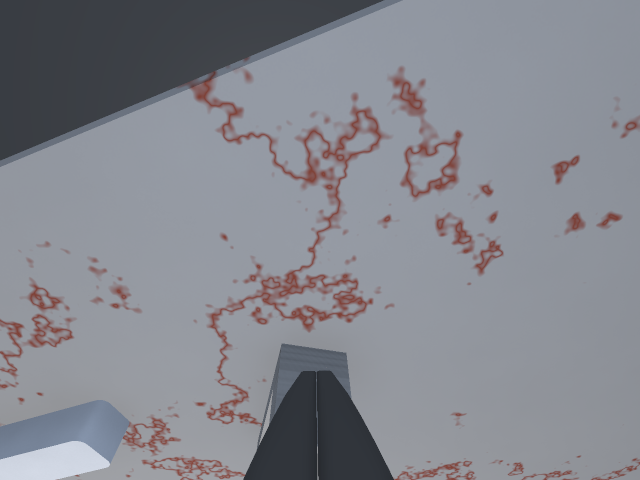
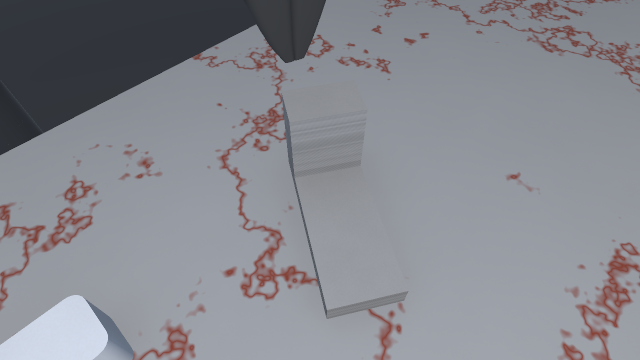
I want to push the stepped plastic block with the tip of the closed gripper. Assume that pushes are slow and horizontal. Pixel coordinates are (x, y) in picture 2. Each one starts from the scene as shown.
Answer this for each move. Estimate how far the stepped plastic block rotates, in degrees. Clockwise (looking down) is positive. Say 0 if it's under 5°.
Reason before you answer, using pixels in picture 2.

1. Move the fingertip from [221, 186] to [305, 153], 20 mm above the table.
Center of mass: [332, 178]
Looking along the push, its line passes 19 mm left of the center of mass.
Pushing on the left turns it clockwise.
Answer: 28

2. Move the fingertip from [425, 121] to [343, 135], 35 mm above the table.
Center of mass: [332, 178]
Looking along the push, its line passes 11 mm right of the center of mass.
Pushing on the right turns it counterclockwise.
Answer: -22
